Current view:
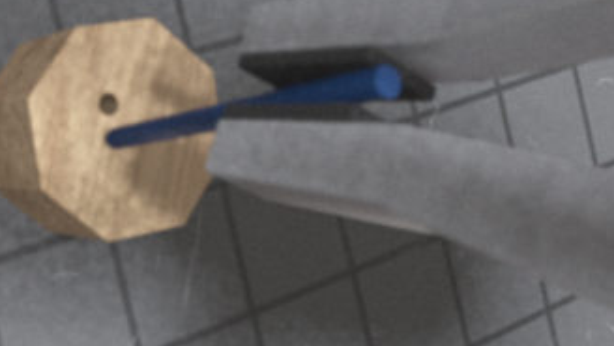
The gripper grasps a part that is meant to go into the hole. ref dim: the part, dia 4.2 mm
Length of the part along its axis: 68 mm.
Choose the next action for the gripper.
Swing the part's rear end 5° toward the bottom of the picture and 2° nearer to the camera, pivoting on its tip. Move the part 6.7 mm toward the top of the picture and 0.6 mm further from the camera. Then guide it straight in.
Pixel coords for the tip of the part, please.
(109,139)
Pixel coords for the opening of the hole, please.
(108,104)
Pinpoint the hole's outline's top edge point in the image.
(108,92)
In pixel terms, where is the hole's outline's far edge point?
(119,103)
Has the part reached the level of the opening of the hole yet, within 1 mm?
yes
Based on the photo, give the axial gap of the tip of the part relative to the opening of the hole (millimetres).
0.3 mm
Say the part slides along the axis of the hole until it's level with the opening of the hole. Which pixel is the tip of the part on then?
(108,139)
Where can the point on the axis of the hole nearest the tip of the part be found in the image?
(109,104)
